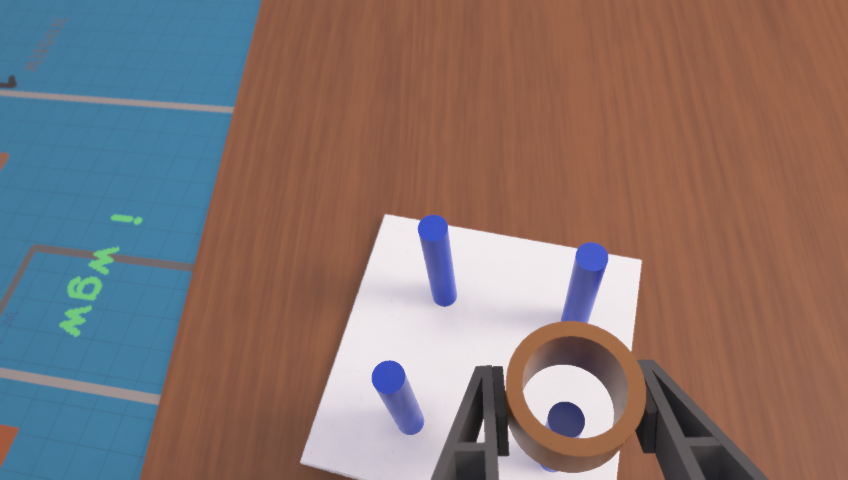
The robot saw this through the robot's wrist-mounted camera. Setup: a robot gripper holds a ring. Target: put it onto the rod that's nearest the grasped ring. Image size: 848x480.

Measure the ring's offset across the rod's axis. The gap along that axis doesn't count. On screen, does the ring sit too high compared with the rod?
Yes
